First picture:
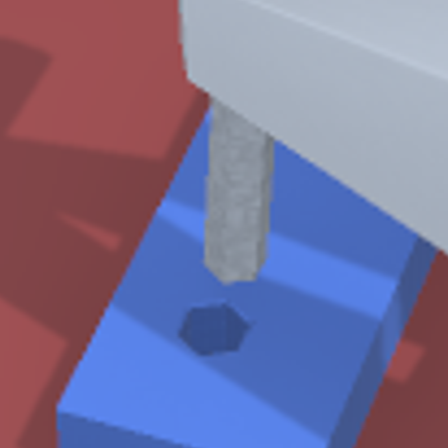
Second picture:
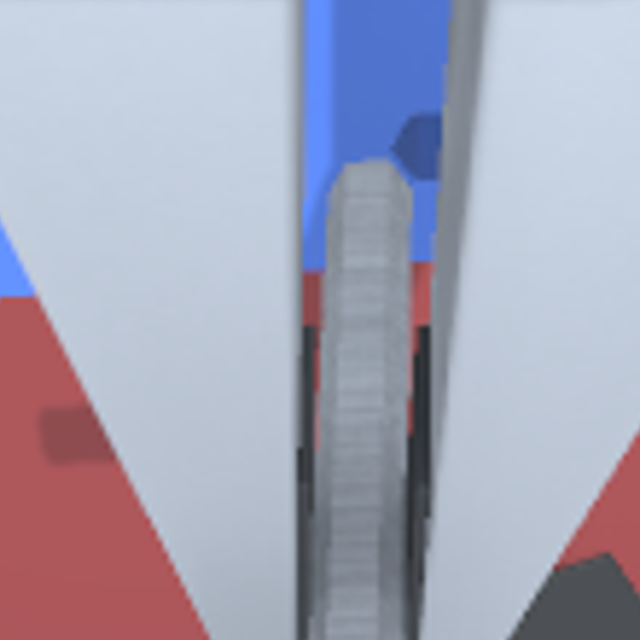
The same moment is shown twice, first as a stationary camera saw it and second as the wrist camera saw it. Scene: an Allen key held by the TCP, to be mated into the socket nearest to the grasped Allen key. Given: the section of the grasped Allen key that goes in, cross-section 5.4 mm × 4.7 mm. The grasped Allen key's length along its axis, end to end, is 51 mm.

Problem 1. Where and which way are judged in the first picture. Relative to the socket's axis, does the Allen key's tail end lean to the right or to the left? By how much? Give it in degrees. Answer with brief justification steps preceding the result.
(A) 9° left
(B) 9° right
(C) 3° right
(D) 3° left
Leading end at [234, 263]
10 mm back along its center line: [239, 181]
If it were straight, that would be at [233, 180]
The difference has a component of 6.8 px to the right
At about 12.14 px/mm, that's 6.8 / 12.14 = 0.6 mm
Its tail end leans asin(0.6 / 10) = 3° that way, so its leading end points to the left
Answer: C
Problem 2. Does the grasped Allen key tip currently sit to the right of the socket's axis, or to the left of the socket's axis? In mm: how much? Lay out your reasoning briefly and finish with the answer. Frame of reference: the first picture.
Leading end at [234, 263], socket at [213, 327]
Gap along the axis ≈ 3.5 mm
Pushed straight in, it lands at [235, 291]
Its miss has a component of 22.8 px to the right
Scale that way ≈ 11.77 px/mm
Offset = 22.8 / 11.77 = 1.9 mm
Answer: 1.9 mm right
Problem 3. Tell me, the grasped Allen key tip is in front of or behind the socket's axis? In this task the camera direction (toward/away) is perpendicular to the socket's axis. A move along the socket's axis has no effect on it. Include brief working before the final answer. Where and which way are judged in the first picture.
The first picture: leading end at [234, 263], socket at [213, 327]
The second picture: leading end at [370, 188], socket at [438, 150]
Let g be the gap along the axis, d the offset away from the first picture's camera, and s the offset to the right in the first picture
s ≈ 1.9 mm
In the first picture it looks 5.3 mm out along the axis: 0.66 g + 0.75 d = 5.3
In the second picture it looks -4.4 mm across the axis (right is positive): -0.91 d - 0.42 s = -4.4
Solving: g = 3.5 mm, d = 4.0 mm
Answer: behind
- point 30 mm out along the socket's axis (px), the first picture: [206, 69]
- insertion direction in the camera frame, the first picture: [0.06, 0.70, 0.71]
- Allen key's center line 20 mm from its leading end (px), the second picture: [363, 403]
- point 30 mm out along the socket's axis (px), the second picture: [439, 498]
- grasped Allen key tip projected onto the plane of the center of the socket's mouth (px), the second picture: [370, 151]
